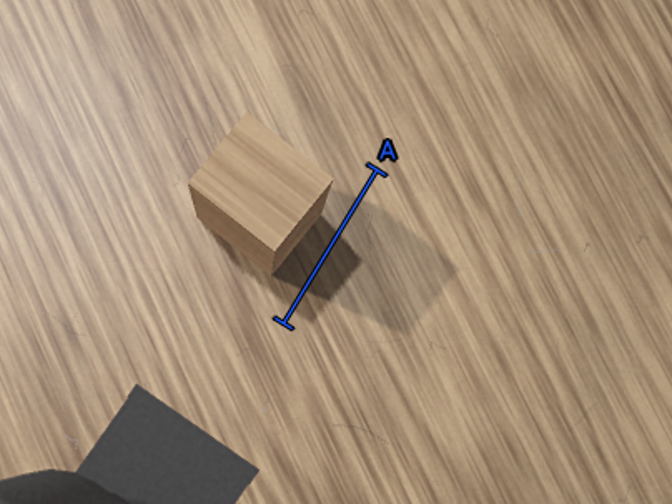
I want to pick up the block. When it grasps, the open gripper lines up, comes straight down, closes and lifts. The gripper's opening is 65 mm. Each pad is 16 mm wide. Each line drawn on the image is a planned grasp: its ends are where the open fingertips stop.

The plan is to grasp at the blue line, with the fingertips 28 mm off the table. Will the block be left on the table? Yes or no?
Yes
